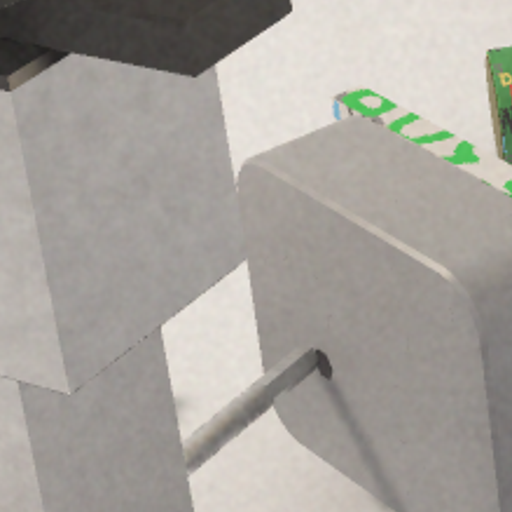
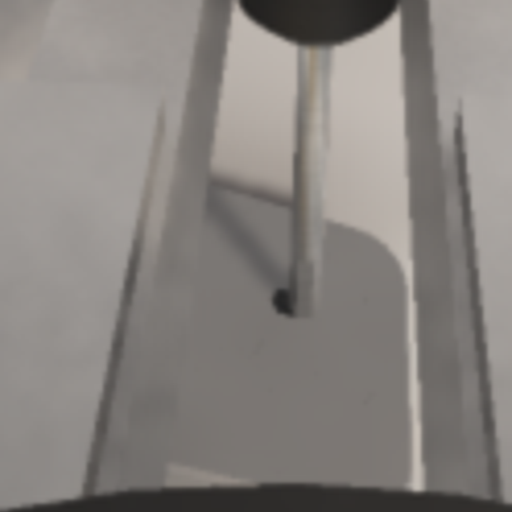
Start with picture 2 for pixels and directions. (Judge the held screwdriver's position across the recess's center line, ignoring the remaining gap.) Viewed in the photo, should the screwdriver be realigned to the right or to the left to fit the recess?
Left
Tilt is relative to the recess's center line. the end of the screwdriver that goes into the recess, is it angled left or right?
right
